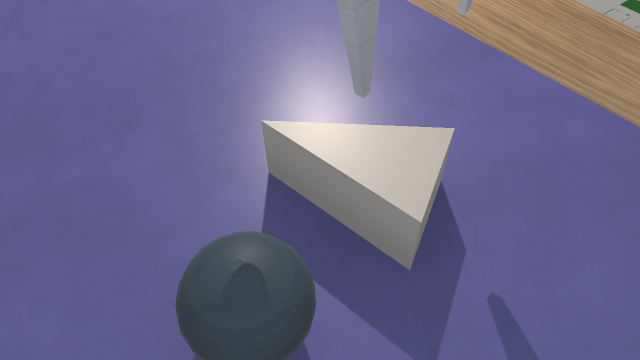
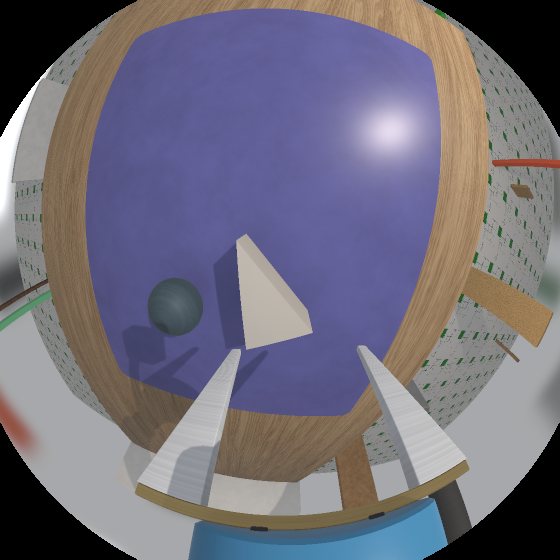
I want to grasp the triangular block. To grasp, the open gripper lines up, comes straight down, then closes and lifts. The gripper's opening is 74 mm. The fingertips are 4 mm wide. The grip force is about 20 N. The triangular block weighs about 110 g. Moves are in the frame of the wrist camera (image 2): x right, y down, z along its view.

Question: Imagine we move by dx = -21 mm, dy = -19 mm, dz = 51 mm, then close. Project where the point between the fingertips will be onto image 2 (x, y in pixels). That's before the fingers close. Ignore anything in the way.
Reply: (270, 309)

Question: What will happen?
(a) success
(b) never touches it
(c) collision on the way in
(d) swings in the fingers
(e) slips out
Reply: a

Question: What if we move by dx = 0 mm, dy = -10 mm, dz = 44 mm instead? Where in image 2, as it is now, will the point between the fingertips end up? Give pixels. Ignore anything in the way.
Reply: (295, 321)

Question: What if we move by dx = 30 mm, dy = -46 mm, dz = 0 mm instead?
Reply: (348, 277)
